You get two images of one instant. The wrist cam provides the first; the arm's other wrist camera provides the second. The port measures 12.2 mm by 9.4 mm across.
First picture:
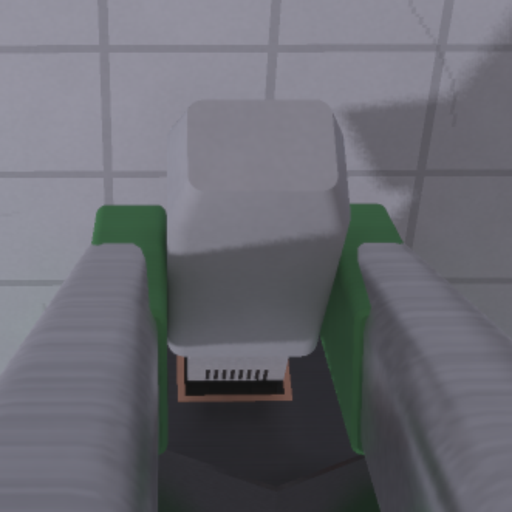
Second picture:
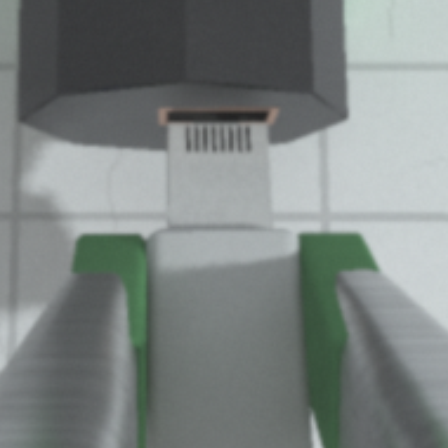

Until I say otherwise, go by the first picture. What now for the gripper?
Tilt the held connector's back end 20° further from the camera, pivoting on its tip. Shift the held connector 1 mm nearer to the camera. Then slide it straight in.
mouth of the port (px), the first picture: [233, 371]
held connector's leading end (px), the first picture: [234, 354]
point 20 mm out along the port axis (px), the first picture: [238, 258]
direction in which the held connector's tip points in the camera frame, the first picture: [0.00, 0.55, 0.84]
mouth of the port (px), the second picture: [217, 116]
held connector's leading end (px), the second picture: [216, 136]
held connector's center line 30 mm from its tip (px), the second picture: [224, 378]
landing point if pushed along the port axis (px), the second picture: [215, 117]
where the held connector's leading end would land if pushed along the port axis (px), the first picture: [234, 367]

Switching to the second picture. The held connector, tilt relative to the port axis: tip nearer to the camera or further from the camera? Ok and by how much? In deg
further, 20°

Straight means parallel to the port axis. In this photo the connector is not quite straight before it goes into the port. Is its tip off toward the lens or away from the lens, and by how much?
Away from the lens, 20°

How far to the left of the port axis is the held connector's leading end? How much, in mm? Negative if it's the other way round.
0
